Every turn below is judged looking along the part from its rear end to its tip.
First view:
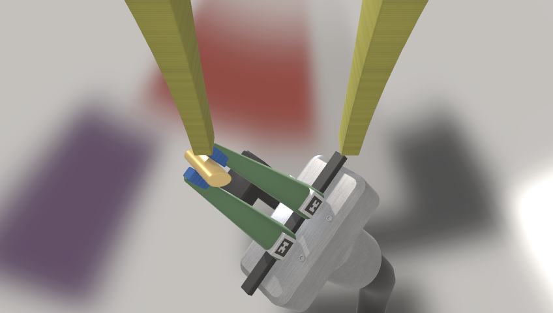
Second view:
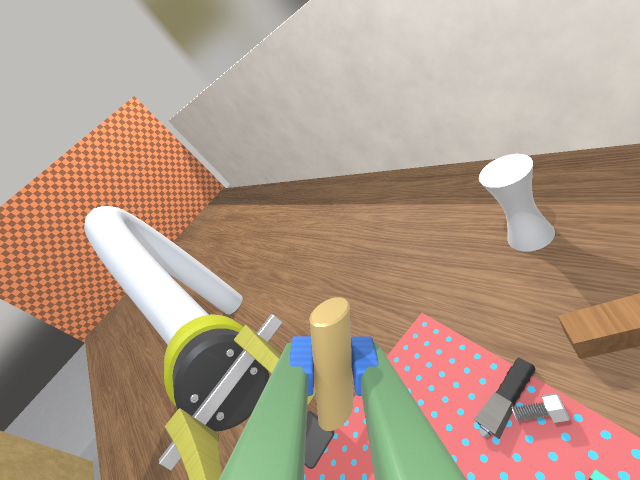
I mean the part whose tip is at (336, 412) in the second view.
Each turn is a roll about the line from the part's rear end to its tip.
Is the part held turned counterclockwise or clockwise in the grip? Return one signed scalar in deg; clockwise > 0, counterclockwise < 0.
+30

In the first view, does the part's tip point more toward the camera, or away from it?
Toward
